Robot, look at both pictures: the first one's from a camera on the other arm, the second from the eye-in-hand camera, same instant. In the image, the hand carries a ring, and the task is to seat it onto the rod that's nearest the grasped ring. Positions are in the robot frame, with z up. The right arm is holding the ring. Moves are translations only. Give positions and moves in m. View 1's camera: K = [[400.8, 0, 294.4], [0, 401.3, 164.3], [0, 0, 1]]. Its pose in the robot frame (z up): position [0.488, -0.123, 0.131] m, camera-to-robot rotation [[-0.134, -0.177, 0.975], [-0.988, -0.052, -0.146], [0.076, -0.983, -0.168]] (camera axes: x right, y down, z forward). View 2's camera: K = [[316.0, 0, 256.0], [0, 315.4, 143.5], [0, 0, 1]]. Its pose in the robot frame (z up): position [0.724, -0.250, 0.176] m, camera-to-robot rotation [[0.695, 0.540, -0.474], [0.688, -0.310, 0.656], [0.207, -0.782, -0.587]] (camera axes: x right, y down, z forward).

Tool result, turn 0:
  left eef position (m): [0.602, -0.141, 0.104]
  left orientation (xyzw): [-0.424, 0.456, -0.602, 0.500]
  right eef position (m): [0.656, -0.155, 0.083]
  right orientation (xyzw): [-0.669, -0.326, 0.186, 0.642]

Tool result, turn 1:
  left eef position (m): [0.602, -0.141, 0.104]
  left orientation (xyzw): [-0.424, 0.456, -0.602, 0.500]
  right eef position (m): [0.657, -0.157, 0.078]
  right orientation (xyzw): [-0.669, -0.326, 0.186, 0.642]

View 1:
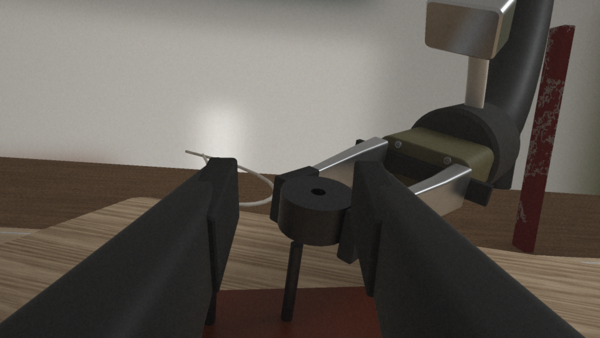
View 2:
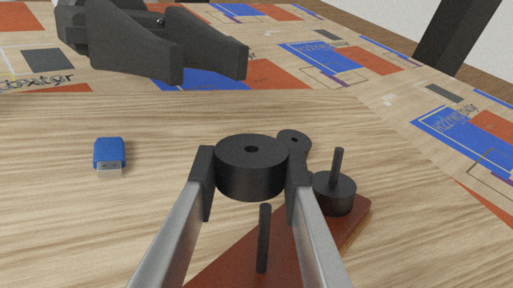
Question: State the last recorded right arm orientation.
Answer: [-0.669, -0.326, 0.186, 0.642]

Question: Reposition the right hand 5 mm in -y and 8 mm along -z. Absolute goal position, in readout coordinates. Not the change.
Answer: [0.657, -0.162, 0.070]

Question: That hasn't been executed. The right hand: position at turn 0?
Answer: [0.656, -0.155, 0.083]

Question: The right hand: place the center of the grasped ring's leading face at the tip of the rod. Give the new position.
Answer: [0.666, -0.152, 0.065]
